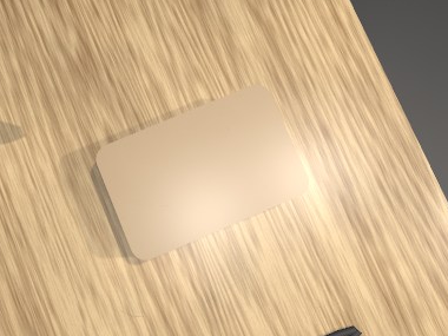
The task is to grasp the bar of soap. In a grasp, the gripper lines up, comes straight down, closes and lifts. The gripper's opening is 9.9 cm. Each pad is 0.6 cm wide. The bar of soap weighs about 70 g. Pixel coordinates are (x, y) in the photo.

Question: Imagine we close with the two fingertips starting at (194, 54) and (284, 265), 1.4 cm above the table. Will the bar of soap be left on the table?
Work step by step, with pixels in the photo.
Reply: Way in: clear.
The fingers overlap it by 0.8 cm from their tips.
Width at the pads: 4.9 cm
Once gripped, the pads press on it head-on.
Weight: about 70 g
Center of mass: (202, 173), 1.7 cm horizontally from the middle of where it's gripped
The pads can hold that.
Answer: No
